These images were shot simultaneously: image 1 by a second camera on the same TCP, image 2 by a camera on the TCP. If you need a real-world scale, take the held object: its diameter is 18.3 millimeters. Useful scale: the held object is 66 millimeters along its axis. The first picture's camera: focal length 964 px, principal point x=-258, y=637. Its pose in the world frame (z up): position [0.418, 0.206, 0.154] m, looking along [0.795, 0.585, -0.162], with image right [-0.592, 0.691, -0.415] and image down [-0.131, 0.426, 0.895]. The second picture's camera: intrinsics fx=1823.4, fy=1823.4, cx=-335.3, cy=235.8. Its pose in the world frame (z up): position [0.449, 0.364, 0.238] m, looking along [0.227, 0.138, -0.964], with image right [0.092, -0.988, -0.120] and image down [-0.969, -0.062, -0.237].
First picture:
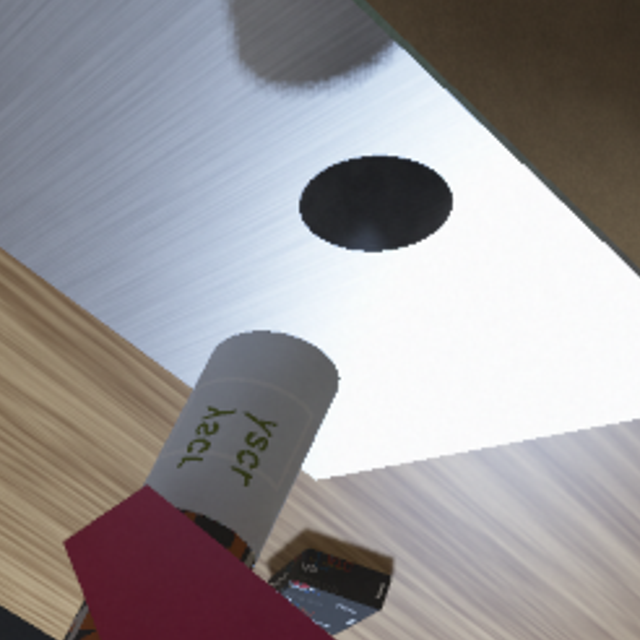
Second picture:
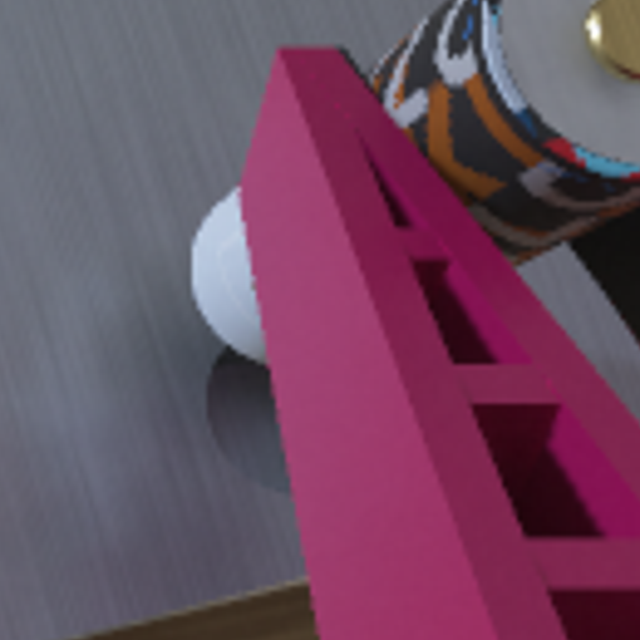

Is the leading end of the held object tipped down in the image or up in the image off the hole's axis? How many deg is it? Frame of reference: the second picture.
0°
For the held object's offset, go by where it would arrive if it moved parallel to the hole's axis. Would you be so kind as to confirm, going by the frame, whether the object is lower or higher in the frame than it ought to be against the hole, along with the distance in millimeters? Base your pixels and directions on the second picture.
Higher, 9.3 mm
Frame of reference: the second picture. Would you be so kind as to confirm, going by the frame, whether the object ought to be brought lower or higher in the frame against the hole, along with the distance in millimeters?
Lower, 9.3 mm
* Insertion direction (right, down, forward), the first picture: [0.42, -0.90, 0.16]
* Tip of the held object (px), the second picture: x=285, y=275
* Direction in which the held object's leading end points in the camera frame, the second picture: [0.00, 0.25, 0.97]
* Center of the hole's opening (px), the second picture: x=298, y=405
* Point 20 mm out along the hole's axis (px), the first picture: x=328, y=324
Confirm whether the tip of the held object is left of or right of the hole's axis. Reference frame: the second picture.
Left
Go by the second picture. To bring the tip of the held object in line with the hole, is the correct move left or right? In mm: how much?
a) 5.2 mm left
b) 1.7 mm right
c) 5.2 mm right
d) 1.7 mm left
c
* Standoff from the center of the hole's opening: 22.8 mm
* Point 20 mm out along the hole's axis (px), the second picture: x=342, y=374
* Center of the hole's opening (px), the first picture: x=372, y=206
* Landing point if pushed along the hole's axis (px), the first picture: x=321, y=246
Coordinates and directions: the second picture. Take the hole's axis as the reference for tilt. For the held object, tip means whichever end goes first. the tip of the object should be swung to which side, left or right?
right
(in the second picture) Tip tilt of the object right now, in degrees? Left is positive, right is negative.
+7°
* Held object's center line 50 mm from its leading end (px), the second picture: x=522, y=112
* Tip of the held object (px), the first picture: x=273, y=372
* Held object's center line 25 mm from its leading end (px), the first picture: x=206, y=506
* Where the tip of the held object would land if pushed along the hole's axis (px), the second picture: x=241, y=320
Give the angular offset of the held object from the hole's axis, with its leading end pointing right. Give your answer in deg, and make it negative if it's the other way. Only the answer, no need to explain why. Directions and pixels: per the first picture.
4
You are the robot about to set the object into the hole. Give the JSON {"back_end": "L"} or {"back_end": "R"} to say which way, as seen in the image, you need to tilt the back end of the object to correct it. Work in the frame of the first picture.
{"back_end": "R"}
